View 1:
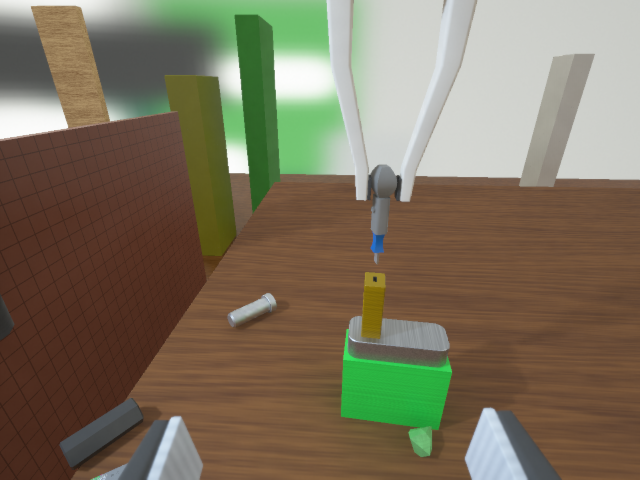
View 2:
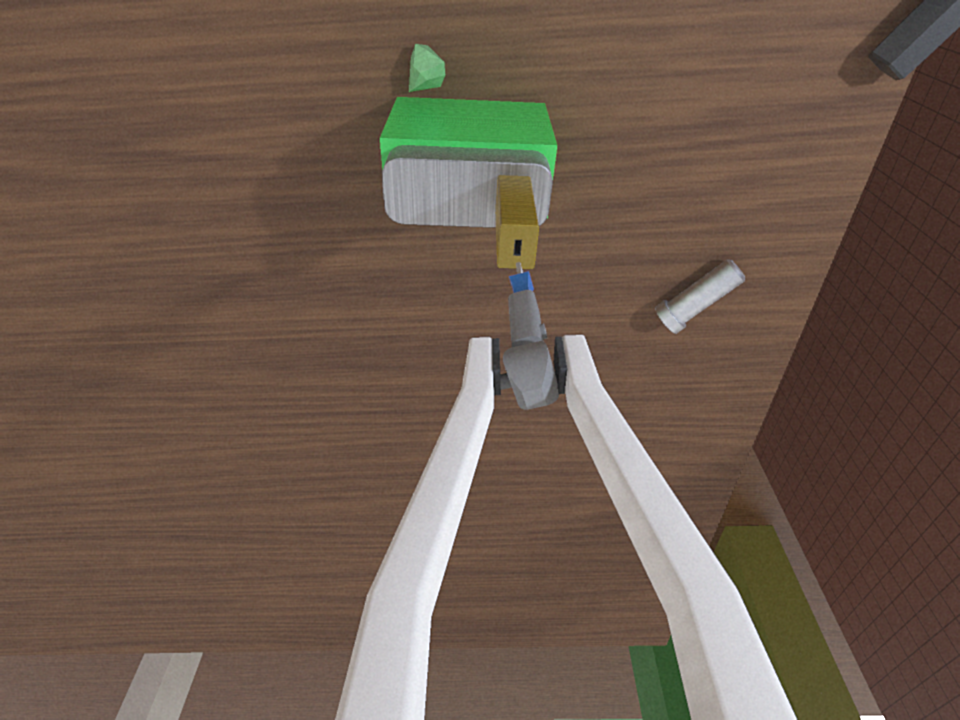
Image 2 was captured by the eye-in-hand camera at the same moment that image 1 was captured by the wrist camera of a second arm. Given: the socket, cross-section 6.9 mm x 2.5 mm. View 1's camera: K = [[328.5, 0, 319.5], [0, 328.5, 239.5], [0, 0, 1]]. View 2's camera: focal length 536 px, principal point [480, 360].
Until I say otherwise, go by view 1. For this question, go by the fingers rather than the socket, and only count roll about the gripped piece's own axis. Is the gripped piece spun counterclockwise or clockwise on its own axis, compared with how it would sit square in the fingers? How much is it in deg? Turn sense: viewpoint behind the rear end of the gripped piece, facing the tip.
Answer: Counterclockwise, 14°
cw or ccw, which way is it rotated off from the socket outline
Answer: ccw
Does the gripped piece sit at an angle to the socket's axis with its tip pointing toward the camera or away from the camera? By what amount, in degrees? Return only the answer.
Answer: Away, 1°
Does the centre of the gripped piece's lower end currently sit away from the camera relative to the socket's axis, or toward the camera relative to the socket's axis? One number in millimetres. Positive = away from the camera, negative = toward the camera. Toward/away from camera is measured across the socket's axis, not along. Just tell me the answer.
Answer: 1.2
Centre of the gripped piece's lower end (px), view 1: [376, 262]
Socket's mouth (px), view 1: [375, 279]
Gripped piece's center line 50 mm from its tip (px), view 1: [381, 200]
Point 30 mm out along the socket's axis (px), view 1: [378, 244]
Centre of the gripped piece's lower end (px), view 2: [519, 268]
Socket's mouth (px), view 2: [517, 247]
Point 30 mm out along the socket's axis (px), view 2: [521, 287]
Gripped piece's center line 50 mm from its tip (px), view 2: [528, 346]
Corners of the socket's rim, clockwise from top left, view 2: [515, 240], [521, 240], [519, 255], [514, 254]
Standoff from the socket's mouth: 14.3 mm
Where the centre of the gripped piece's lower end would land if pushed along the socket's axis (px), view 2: [517, 250]
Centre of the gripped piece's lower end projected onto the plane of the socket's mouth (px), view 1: [374, 278]
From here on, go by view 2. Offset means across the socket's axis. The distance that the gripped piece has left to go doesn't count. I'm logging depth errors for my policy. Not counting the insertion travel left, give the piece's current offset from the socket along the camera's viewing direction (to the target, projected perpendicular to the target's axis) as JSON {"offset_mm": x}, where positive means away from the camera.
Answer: {"offset_mm": 1.3}
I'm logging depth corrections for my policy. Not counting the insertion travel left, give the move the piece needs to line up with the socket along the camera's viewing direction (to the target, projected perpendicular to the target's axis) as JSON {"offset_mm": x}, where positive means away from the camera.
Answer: {"offset_mm": -1.3}
